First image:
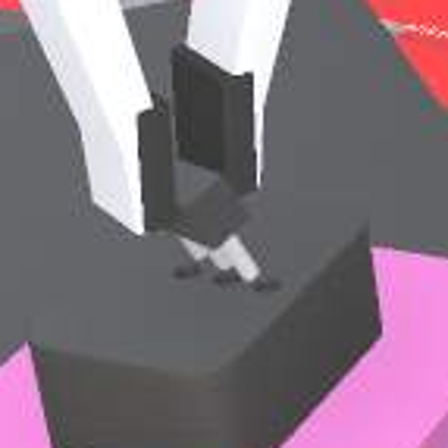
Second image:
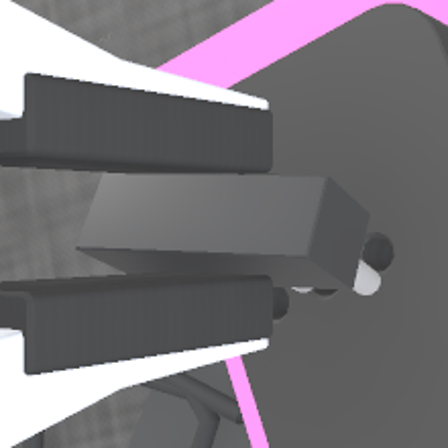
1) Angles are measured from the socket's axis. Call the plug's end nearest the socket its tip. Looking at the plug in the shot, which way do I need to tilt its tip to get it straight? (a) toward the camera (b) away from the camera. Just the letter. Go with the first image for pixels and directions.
a
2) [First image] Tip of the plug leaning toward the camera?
No
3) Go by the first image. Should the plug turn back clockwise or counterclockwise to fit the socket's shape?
counterclockwise
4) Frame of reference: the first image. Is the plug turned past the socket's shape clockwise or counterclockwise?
clockwise
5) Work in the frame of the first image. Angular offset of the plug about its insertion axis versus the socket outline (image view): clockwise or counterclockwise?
clockwise
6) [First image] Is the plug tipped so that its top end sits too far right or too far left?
left
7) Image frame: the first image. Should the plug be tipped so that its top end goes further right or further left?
right
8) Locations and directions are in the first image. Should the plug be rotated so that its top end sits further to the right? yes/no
yes
